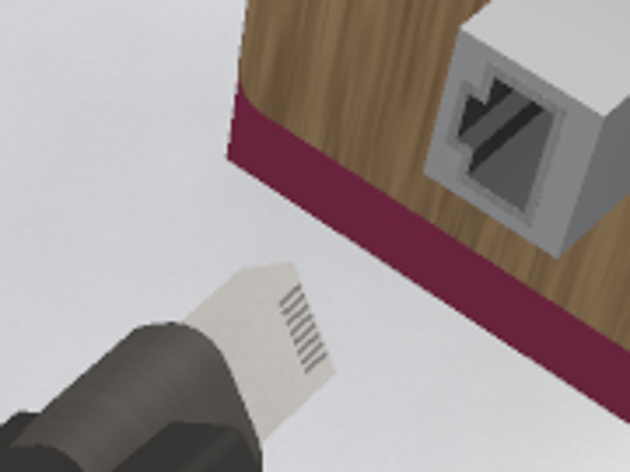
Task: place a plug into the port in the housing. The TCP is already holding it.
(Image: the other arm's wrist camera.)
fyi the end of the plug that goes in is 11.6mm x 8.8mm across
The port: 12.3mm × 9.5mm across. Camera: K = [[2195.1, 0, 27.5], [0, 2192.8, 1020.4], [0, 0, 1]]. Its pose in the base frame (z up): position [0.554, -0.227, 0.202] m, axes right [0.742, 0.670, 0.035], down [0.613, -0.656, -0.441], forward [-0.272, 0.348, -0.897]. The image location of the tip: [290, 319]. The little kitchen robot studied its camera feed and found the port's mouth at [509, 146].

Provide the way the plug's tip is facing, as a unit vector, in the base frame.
[-0.06, 1.00, -0.07]
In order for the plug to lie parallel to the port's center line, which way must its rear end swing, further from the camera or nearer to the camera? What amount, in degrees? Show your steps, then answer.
If it were straight, the plug would be seen about 53° from end-on
It's seen about 48° from end-on
Its rear end leans 53 - 48 = 5° nearer to the camera, so its tip points further from the camera
Final answer: further, 5°
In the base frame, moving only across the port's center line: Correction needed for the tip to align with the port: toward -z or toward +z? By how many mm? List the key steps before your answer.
Move toward the bottom of the picture ≈ 1.2 mm, along [0.89, 0.00, -0.45]
Move further from the camera ≈ -3.9 mm, along [-0.45, 0.00, -0.89]
z: 1.2 × -0.45 + -3.9 × -0.89 = 2.9 mm
Final answer: +z, 2.9 mm
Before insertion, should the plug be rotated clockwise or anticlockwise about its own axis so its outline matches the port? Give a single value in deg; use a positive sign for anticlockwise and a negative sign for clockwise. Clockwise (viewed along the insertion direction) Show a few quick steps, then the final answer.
Across its tip, its midline runs from [268, 263] to [311, 373]
Matched to the port, that would run from [301, 271] to [279, 364]
So it's rolled about 38° anticlockwise
Final answer: -38
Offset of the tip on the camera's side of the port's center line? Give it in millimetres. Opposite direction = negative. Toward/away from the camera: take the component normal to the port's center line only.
-3.9
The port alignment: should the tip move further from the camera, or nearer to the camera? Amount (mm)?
nearer, 3.9 mm
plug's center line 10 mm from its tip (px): [228, 375]
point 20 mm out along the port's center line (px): [385, 254]
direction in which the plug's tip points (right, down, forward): [0.62, -0.66, 0.42]
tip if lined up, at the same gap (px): [318, 312]
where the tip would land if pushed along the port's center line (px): [479, 155]
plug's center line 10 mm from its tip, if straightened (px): [223, 377]
